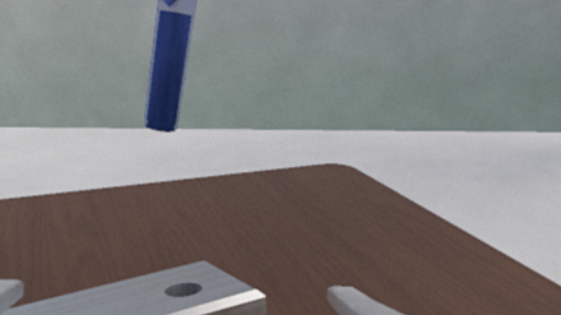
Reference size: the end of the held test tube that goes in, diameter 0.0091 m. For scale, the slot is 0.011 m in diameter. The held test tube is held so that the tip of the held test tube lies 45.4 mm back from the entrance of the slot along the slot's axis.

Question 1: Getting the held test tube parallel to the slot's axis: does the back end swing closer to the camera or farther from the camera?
Farther

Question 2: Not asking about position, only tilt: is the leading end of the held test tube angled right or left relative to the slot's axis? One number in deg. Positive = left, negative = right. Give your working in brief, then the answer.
Leading end at [160, 127]
20 mm back along its center line: [171, 46]
If it were straight, that would be at [150, 45]
The difference has a component of 20.6 px right
At about 4.07 px/mm, that's 20.6 / 4.07 = 5.1 mm
Its back end leans asin(5.1 / 20) = 15° that way, so its leading end points left
Answer: 15
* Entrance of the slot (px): [183, 289]
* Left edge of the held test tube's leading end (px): [144, 125]
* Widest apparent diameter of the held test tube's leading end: 32 px
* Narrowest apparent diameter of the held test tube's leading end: 8 px
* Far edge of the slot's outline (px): [182, 283]
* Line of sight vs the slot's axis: 69°
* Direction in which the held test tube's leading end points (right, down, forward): [-0.16, 0.88, 0.45]
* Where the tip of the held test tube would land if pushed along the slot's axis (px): [180, 289]
